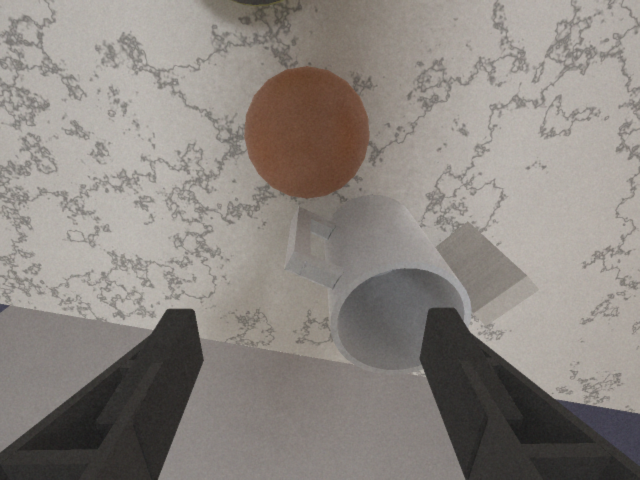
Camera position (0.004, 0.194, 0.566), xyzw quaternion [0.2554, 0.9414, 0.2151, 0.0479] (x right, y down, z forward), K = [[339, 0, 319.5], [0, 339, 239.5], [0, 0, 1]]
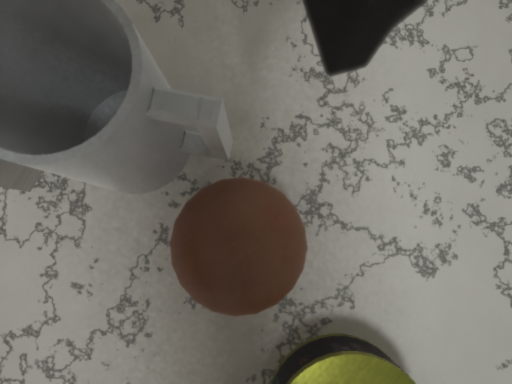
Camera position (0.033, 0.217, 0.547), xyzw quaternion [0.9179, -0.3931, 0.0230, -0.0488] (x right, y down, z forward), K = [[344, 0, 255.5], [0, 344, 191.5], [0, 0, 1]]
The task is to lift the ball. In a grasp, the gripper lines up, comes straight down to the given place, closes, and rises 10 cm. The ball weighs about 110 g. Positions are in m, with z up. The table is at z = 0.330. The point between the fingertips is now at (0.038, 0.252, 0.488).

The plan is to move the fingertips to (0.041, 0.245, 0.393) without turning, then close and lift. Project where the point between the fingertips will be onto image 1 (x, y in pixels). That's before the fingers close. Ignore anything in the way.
(301, 208)

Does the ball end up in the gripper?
No

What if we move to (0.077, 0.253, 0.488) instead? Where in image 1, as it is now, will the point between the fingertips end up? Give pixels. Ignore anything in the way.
(207, 386)

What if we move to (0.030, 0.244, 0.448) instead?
(321, 241)

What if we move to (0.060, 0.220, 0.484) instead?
(186, 280)
